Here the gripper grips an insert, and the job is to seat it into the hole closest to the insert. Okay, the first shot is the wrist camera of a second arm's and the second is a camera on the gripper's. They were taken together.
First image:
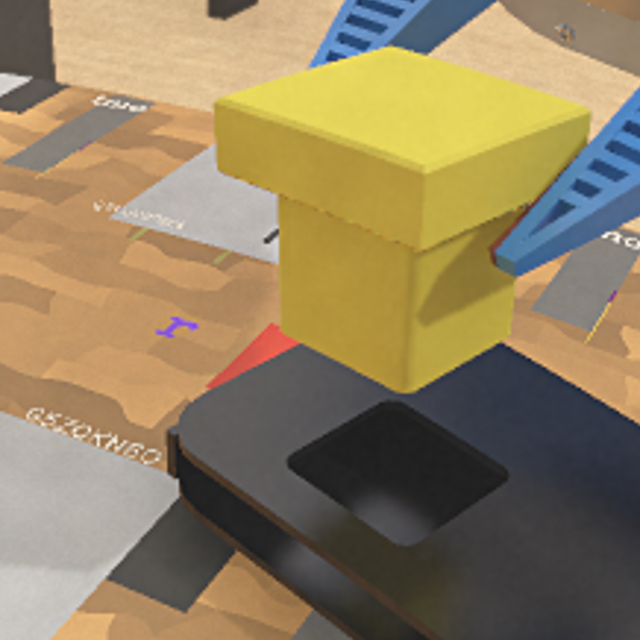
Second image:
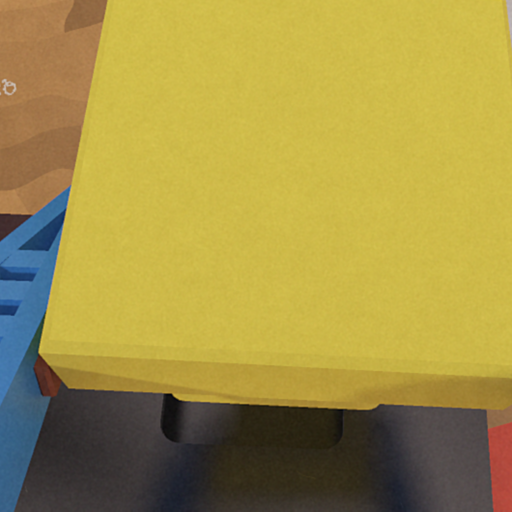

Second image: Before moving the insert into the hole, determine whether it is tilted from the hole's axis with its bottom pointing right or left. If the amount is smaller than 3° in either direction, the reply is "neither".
left
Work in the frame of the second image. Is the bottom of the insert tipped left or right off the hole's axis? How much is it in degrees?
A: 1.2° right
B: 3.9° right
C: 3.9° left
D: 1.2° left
C
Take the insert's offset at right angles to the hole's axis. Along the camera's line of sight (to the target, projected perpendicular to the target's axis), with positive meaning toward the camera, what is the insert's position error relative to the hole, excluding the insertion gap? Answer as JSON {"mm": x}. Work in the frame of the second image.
{"mm": 0.9}
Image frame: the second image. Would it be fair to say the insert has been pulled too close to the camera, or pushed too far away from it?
pulled
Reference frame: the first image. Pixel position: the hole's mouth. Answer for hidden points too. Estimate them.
(398, 467)
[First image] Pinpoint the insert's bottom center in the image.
(396, 329)
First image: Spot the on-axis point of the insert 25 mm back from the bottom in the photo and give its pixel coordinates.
(401, 220)
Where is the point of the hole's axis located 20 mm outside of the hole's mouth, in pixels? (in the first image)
(408, 395)
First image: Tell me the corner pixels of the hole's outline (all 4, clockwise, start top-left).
(278, 461), (392, 395), (516, 474), (405, 551)
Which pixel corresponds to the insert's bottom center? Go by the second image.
(281, 302)
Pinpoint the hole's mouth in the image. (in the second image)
(257, 355)
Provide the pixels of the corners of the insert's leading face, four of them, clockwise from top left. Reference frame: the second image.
(188, 205), (380, 219), (383, 410), (166, 399)
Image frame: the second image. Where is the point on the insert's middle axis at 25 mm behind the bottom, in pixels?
(292, 242)
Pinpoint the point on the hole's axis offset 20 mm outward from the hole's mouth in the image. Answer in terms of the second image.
(253, 325)
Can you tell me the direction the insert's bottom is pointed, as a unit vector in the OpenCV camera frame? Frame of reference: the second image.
[-0.10, 0.43, 0.90]
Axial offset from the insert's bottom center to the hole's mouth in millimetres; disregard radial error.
33.7 mm
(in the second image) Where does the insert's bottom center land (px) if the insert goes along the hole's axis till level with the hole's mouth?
(282, 357)
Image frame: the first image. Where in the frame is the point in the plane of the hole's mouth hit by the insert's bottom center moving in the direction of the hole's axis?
(381, 455)
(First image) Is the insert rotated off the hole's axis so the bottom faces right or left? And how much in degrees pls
right, 3.1°
